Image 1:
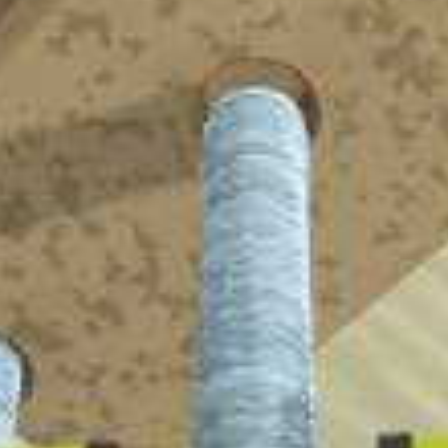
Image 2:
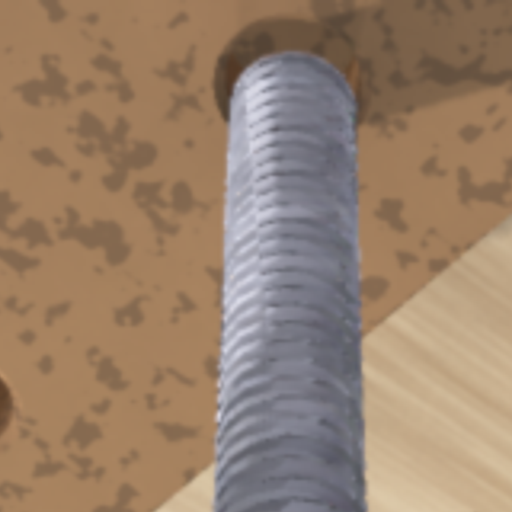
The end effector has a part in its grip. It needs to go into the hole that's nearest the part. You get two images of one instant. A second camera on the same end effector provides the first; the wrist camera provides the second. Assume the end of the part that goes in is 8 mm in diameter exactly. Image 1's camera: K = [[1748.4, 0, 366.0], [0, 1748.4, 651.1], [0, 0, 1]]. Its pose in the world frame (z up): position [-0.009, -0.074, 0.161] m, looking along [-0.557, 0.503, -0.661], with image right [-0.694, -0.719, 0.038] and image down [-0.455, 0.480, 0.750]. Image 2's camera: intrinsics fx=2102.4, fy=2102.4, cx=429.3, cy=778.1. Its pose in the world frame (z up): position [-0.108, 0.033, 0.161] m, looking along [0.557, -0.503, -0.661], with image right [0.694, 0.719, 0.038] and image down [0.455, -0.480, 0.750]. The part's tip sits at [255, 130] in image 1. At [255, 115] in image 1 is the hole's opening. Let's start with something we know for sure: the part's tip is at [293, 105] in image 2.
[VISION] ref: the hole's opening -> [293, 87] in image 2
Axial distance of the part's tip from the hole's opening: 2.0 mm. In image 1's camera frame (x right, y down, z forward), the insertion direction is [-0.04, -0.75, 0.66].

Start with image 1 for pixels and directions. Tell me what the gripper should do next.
It's lined up and straight, so guide it straight in.
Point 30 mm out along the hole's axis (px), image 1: [254, 363]
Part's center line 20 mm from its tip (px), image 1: [254, 289]
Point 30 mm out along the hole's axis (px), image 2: [290, 384]
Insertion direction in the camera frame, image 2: [-0.04, -0.75, 0.66]
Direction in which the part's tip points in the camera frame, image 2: [-0.04, -0.75, 0.66]
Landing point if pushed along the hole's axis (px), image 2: [293, 87]
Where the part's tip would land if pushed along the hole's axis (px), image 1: [255, 115]
